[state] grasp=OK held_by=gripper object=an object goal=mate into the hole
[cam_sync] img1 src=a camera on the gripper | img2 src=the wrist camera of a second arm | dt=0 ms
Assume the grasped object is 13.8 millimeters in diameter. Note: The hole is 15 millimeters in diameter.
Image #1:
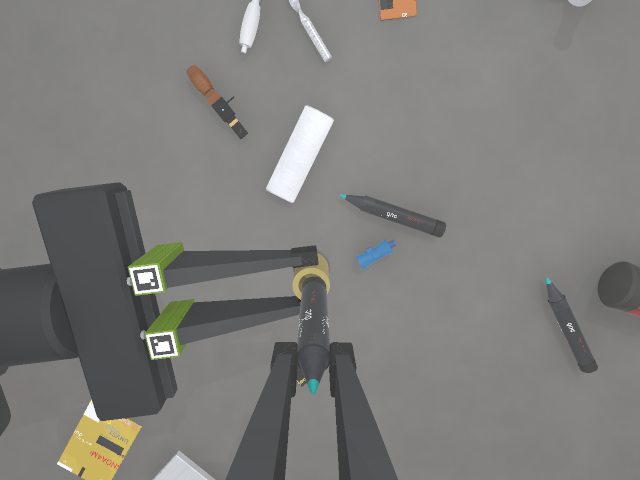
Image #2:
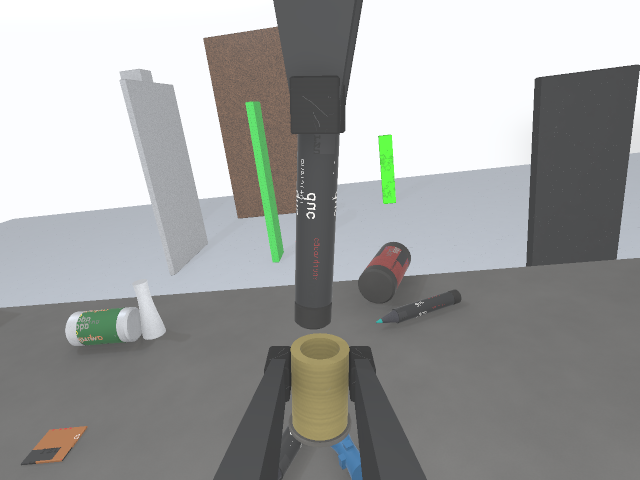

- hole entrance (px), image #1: (311, 285)
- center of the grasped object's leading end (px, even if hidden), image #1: (314, 287)
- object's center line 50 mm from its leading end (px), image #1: (313, 332)
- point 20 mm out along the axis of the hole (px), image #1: (310, 299)
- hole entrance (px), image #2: (319, 348)
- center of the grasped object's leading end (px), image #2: (312, 321)
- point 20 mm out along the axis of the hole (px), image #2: (319, 299)
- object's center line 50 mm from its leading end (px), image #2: (316, 188)
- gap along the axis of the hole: 10 mm
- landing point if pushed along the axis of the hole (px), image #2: (312, 344)
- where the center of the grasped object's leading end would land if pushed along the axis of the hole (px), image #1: (314, 280)

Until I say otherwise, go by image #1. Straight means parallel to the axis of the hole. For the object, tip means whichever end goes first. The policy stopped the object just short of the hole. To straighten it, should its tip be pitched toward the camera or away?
Its tip should be pitched away from the camera.

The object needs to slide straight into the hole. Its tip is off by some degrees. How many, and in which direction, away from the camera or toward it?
1.9 degrees, toward the camera.

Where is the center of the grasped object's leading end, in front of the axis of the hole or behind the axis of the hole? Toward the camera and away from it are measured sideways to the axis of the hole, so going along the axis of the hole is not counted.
in front

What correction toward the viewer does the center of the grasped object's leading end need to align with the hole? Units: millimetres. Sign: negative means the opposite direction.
-3

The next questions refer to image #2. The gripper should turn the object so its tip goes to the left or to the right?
So the tip goes to the right.

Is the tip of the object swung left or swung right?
It's swung left.
